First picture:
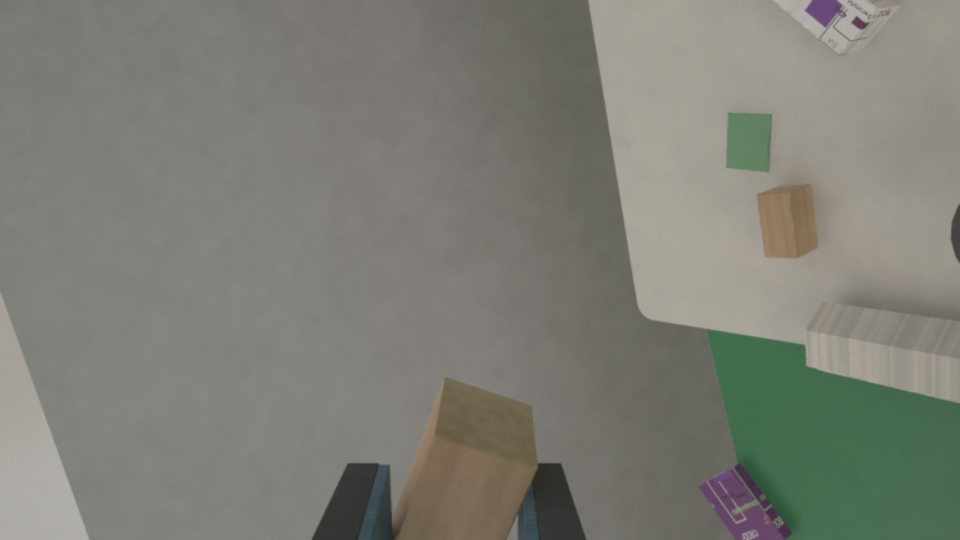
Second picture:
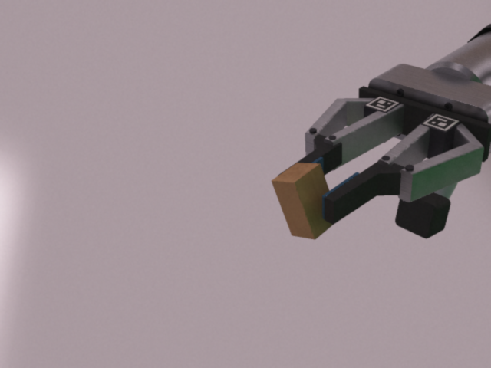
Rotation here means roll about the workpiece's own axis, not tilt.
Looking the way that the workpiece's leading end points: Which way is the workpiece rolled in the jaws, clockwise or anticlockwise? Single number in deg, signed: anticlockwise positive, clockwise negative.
-20

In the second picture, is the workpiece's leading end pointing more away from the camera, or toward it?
Toward
